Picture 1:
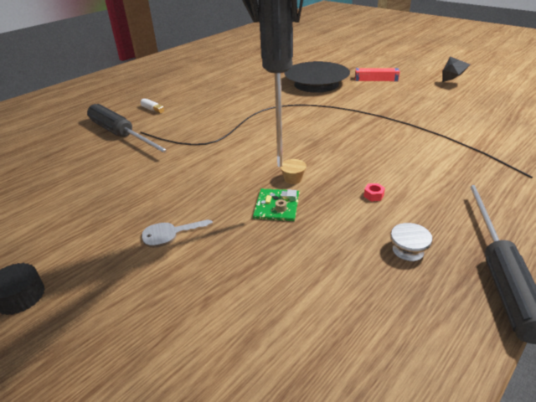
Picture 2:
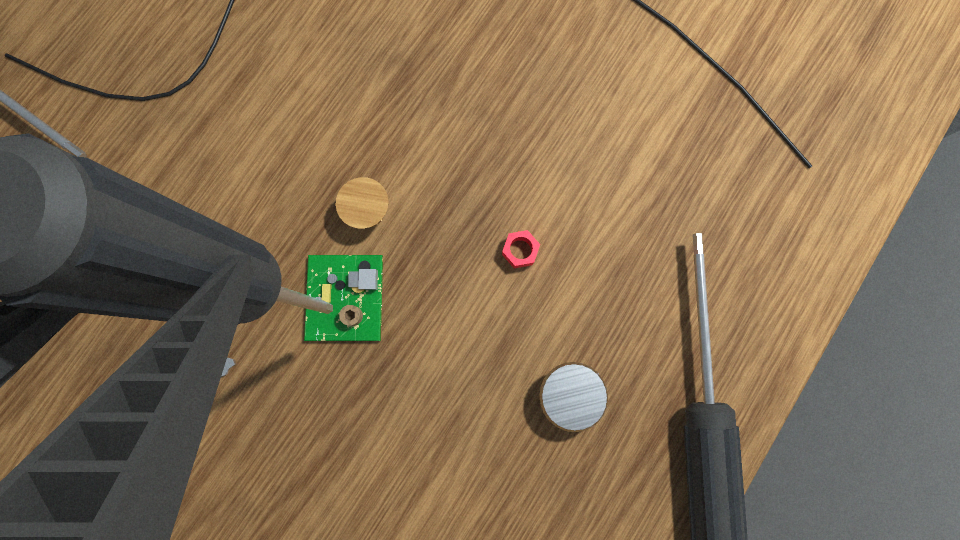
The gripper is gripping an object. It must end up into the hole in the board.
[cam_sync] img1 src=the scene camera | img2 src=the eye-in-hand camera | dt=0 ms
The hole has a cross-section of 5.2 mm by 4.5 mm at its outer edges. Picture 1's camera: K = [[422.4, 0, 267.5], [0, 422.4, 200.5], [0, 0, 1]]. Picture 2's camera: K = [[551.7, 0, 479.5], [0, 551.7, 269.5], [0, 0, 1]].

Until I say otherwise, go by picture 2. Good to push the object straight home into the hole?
Yes. It's lined up and straight, so slide it straight in.
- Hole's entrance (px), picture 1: (280,202)
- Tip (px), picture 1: (280,165)
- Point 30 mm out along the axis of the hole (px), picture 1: (280,173)
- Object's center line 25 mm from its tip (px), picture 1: (279,138)
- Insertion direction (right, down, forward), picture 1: [0.04, 0.80, 0.59]
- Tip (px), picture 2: (328,308)
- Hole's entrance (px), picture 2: (349,315)
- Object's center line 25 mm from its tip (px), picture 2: (309,302)
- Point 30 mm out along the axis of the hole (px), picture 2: (332,310)
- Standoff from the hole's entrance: 37 mm
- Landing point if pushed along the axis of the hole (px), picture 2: (349,314)
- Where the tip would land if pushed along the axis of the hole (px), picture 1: (281,202)

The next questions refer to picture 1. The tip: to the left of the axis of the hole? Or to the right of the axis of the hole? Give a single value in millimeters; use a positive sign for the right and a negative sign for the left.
0
